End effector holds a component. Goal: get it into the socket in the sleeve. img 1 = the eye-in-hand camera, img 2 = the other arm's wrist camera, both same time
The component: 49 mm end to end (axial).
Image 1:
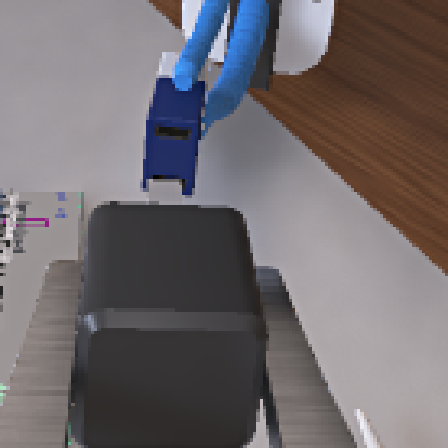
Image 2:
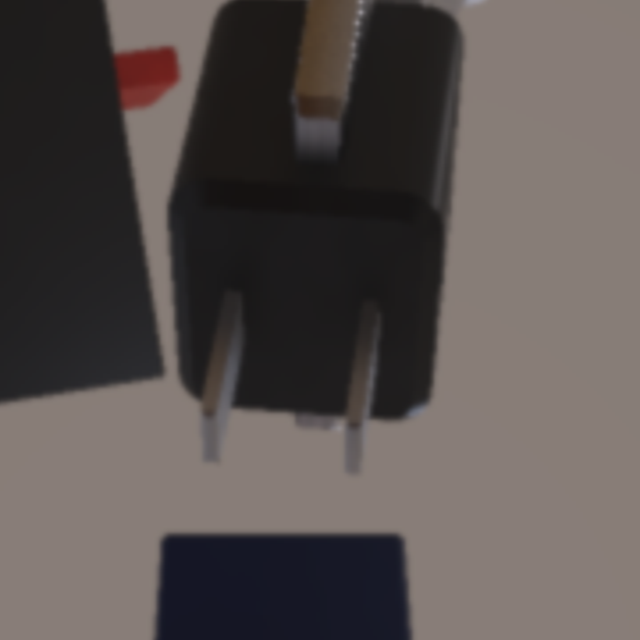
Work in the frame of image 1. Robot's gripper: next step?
Tilt the component's back end 7° left and 7° away from the camera, pivoting on its leading end. Then slide it straight in.
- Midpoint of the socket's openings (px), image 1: x=170, y=157
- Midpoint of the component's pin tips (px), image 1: x=161, y=211
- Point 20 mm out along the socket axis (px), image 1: x=159, y=216
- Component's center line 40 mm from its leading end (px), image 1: x=167, y=349
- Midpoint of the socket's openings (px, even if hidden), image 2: x=283, y=584
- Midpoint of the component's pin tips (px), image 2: x=281, y=445
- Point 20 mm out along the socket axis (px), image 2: x=283, y=434
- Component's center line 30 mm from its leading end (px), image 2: x=318, y=228
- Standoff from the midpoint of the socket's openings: 18.1 mm
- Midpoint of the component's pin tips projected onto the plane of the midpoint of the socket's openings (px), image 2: x=280, y=582
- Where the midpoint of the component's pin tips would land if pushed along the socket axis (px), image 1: x=171, y=158
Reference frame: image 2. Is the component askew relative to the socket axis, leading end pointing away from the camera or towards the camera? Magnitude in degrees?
Away, 8°
